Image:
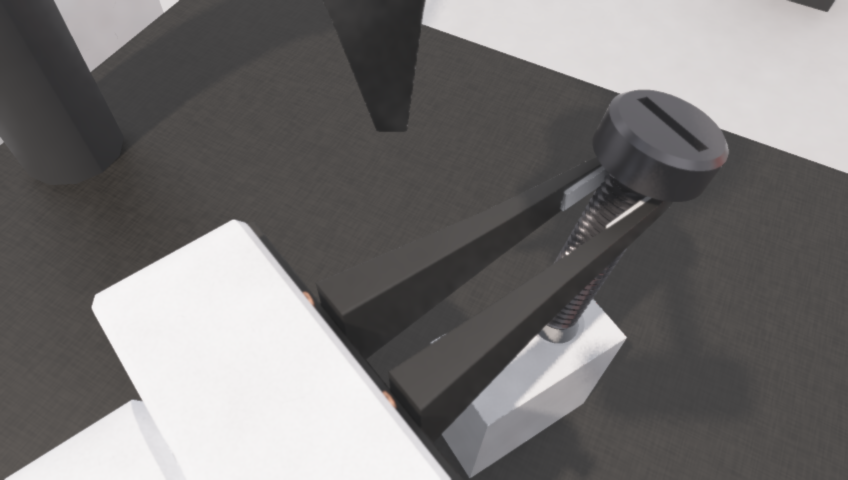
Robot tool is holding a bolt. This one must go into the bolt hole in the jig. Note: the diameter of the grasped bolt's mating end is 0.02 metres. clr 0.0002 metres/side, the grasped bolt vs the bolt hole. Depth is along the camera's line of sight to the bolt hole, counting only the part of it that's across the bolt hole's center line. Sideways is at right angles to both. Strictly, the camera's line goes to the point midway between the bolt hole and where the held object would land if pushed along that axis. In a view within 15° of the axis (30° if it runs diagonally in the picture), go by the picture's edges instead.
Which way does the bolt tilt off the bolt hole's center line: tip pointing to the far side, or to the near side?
Near side
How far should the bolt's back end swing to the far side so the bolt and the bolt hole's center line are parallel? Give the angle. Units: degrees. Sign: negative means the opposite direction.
-12
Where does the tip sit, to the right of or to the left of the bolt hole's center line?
Left
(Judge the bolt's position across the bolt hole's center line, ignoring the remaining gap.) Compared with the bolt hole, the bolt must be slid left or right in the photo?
Right
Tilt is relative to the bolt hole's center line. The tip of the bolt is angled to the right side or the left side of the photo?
It is angled to the left side.
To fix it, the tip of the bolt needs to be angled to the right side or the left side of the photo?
It needs to be angled to the right side.
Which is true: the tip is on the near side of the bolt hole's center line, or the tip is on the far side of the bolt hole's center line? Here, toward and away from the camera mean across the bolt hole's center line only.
Near side
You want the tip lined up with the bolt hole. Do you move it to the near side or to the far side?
Far side
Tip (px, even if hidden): [554, 311]
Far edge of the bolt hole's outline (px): [564, 301]
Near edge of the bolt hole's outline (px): [548, 339]
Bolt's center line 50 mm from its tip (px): [605, 228]
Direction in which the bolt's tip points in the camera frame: [-0.22, 0.66, 0.72]
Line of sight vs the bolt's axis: 43 deg
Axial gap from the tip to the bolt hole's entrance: 14.7 mm
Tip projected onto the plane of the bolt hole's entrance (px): [547, 327]
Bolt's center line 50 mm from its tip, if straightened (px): [582, 242]
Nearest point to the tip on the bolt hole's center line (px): [563, 303]
